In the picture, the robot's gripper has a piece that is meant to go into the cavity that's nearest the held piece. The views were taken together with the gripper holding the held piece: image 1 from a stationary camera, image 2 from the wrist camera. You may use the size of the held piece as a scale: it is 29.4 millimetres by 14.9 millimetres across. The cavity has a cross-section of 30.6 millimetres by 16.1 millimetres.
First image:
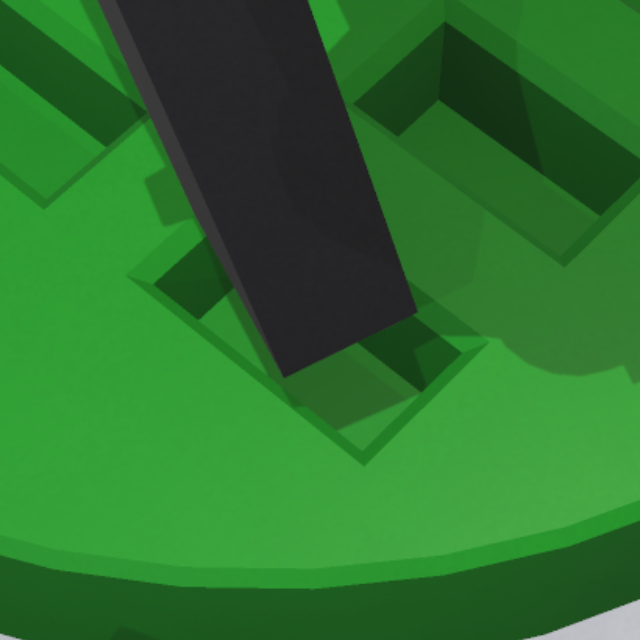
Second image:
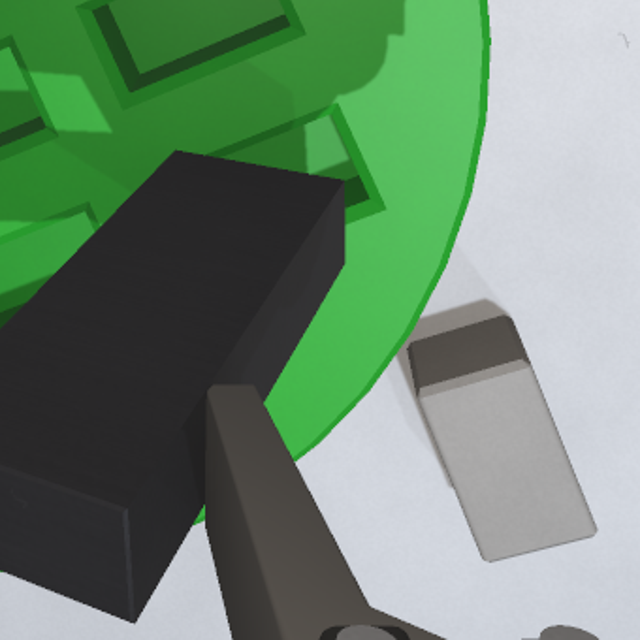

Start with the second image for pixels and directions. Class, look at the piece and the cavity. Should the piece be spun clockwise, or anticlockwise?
anticlockwise
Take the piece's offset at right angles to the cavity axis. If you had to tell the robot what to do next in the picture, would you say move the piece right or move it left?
I'd say move it right.
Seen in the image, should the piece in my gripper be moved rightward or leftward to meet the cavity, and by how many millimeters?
Rightward, 1.3 mm
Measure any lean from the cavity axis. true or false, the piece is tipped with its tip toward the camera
true
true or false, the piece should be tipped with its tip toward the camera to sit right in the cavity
false
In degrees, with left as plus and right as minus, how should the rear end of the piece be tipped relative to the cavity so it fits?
-18°
